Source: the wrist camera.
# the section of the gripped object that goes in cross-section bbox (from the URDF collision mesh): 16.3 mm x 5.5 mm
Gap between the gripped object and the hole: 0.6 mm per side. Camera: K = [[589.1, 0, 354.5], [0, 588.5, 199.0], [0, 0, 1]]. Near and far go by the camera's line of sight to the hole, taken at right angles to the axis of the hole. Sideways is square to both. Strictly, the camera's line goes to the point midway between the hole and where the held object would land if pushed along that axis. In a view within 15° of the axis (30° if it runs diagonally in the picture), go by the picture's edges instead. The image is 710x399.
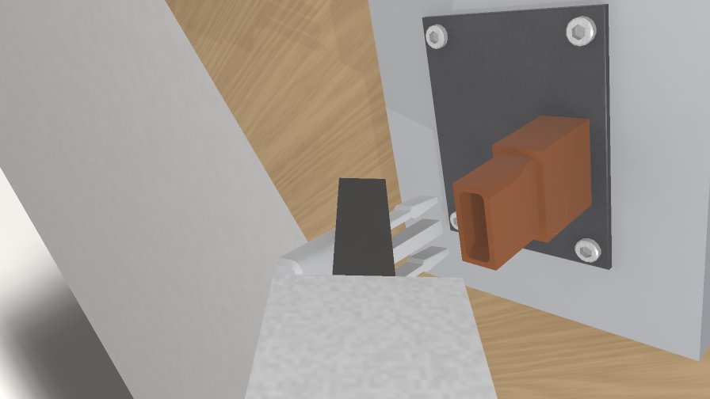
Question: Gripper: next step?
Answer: Tilt the gripped object's back end 2.1° toward the bottom of the picture, pivoting on its tip. Turn it 7.7° clockwise, as seen from its back end. Shift the gripped object 6 mm toward the bottom of the picture and 7 mm to the near side. Then slide it straight in.
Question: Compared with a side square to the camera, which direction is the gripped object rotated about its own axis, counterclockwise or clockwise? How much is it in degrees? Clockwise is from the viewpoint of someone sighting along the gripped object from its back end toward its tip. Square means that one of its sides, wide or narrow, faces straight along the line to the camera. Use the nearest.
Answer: 27.2° clockwise
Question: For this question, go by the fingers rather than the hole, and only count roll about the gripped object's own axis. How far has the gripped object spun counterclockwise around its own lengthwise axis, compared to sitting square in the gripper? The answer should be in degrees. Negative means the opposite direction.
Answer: 18.0
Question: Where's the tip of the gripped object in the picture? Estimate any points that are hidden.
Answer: (434, 224)
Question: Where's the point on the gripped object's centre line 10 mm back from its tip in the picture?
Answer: (406, 241)
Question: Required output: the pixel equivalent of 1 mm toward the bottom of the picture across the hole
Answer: 4.4
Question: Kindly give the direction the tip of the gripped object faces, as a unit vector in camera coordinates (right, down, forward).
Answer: [0.71, -0.35, 0.61]
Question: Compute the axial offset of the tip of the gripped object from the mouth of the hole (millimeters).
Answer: 3
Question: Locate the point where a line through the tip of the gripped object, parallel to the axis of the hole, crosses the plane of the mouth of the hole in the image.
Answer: (441, 220)
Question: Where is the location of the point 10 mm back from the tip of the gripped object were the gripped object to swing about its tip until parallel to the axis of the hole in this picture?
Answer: (406, 243)
